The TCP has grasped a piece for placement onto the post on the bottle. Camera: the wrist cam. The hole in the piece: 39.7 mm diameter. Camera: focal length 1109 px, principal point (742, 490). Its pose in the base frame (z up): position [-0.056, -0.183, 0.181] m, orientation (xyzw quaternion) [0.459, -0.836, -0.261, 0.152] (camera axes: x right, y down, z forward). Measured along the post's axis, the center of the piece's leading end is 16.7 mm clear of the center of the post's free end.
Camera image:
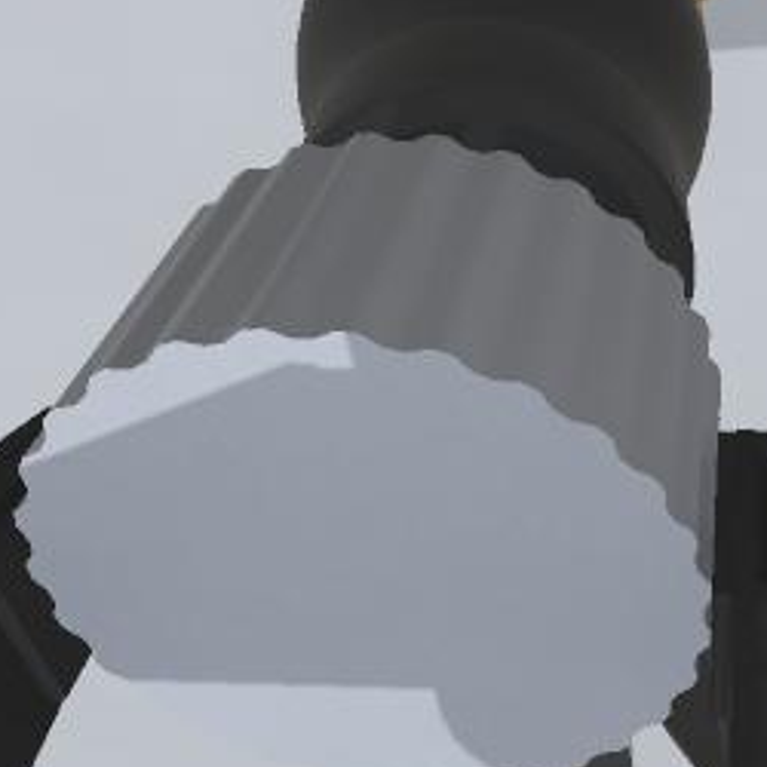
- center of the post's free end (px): (492, 281)
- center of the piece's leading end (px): (450, 390)
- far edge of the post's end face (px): (473, 428)
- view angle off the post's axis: 33.0°
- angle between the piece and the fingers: 0.0°
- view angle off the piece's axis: 40.4°
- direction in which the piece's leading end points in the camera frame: [0.01, -0.68, 0.73]
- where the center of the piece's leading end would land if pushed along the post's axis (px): (464, 279)
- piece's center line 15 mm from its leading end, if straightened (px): (432, 518)
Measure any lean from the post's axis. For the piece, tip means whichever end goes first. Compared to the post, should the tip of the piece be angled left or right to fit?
Left.
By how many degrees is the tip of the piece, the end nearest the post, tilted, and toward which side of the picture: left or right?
6.5° to the right
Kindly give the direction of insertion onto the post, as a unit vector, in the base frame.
[0.17, 0.00, -0.98]
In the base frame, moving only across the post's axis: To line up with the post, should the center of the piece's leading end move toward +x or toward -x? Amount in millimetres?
1.5 mm -x
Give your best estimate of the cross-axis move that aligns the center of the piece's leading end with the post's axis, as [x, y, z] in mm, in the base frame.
[-1.5, -1.9, -0.3]
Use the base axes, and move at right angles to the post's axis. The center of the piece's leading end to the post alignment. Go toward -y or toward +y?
-y
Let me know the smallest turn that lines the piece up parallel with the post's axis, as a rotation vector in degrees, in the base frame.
[5, -4, 1]
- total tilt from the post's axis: 6.6°
